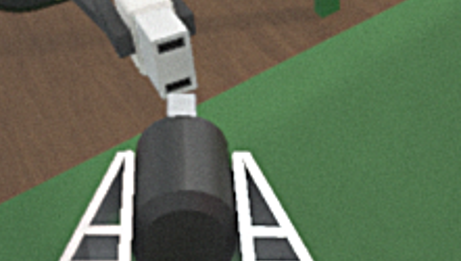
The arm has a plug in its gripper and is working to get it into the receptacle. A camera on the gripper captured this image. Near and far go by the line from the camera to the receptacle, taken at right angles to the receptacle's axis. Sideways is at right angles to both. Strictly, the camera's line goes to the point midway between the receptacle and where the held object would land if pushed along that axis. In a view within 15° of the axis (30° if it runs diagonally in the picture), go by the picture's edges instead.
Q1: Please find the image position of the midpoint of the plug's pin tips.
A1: [180, 117]
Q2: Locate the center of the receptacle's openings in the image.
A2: [174, 65]
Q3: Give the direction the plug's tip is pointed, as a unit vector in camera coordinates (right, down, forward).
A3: [-0.01, -0.69, 0.72]
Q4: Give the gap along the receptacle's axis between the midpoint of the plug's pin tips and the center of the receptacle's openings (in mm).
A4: 26.2 mm
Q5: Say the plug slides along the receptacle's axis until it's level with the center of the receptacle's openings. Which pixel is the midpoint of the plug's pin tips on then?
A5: [149, 68]
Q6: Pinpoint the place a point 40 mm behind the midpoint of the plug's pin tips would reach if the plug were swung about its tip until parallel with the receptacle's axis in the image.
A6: [243, 218]
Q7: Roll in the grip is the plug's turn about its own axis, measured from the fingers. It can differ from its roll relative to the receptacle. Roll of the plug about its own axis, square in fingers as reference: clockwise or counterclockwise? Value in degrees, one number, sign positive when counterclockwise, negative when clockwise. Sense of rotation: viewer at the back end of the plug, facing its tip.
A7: 0
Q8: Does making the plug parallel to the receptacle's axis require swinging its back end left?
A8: No
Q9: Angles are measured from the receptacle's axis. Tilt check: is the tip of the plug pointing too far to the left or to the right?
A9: right
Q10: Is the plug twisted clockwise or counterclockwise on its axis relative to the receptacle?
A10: Clockwise
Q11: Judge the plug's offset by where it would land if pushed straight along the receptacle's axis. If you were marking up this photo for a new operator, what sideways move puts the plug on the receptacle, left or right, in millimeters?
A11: Right, 6.2 mm
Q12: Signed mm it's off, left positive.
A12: 6.2 mm
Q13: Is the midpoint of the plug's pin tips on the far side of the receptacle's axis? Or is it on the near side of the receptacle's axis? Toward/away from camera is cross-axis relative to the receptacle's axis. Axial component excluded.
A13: Near side
